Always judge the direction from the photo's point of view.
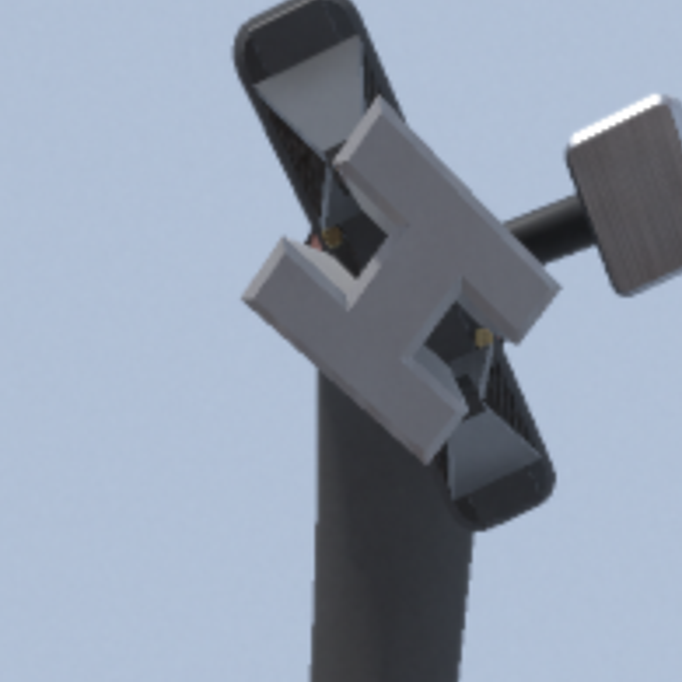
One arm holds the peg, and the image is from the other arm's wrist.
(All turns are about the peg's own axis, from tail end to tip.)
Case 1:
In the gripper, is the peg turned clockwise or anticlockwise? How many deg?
25° anticlockwise
